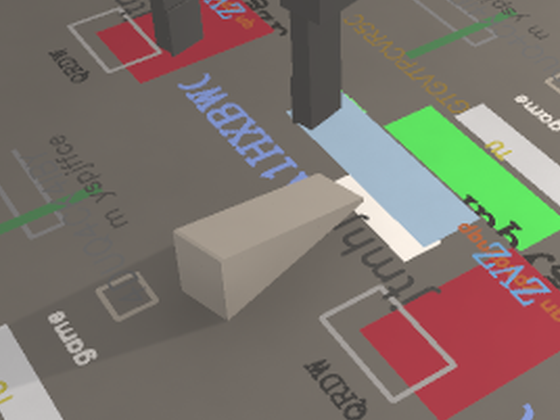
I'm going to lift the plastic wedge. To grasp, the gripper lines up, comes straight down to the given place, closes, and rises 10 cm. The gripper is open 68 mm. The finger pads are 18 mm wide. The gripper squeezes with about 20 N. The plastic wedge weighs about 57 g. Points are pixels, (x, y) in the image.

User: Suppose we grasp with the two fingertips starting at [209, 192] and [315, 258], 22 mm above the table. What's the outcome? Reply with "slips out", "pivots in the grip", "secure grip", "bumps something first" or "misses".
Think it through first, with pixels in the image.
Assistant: Way in: clear.
The fingers overlap it by 7 mm from their tips.
Width at the pads: 29 mm
Once gripped, the pads press on it head-on.
Weight: about 57 g
Center of mass: [254, 241], 4 mm horizontally from the middle of where it's gripped
The pads can hold that.
Answer: secure grip
